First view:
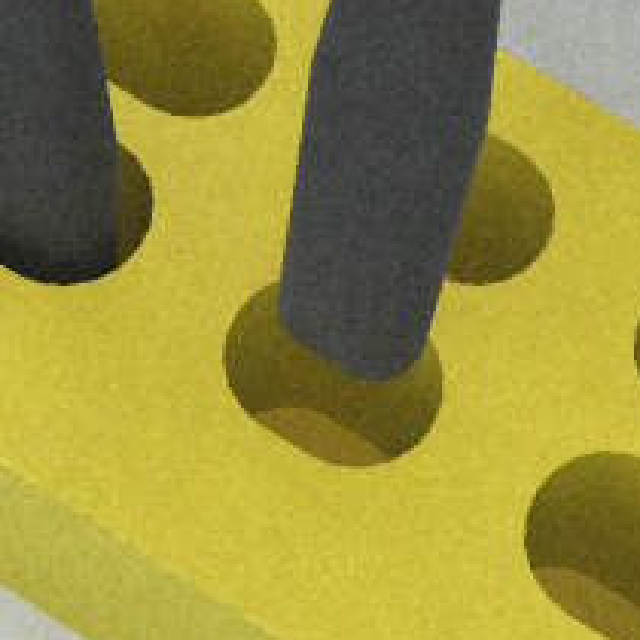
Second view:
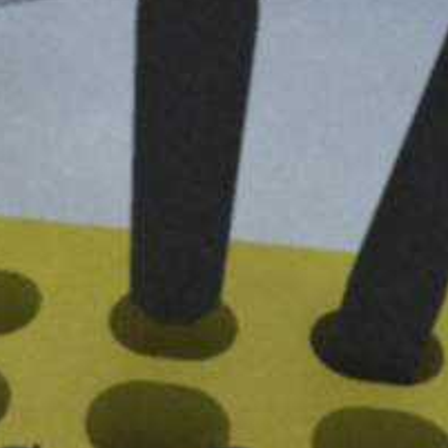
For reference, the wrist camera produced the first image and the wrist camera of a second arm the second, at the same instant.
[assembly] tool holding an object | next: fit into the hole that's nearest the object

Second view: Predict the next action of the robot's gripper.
It's lined up and straight, so push it straight in.
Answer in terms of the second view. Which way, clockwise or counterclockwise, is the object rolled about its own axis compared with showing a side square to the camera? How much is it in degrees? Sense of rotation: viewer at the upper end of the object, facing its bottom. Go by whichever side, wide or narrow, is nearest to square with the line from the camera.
Clockwise, 3°
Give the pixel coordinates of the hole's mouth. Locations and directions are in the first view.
x=334, y=368
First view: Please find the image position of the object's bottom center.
x=348, y=334
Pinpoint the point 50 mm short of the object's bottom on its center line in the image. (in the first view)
x=403, y=72
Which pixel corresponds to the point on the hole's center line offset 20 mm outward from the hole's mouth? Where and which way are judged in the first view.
x=351, y=280
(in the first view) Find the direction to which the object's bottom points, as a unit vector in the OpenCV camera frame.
[-0.17, 0.56, 0.81]
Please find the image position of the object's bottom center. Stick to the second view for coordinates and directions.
x=173, y=312
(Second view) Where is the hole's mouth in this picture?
x=173, y=322
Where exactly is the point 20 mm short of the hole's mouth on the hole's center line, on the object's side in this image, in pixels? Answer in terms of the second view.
x=181, y=224
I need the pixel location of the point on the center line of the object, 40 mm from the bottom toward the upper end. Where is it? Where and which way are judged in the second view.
x=192, y=77
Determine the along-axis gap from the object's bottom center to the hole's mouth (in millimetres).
4.2 mm
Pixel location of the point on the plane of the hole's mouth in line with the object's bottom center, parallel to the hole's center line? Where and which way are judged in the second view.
x=172, y=330
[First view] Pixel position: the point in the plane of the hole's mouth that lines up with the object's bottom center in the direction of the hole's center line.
x=344, y=352
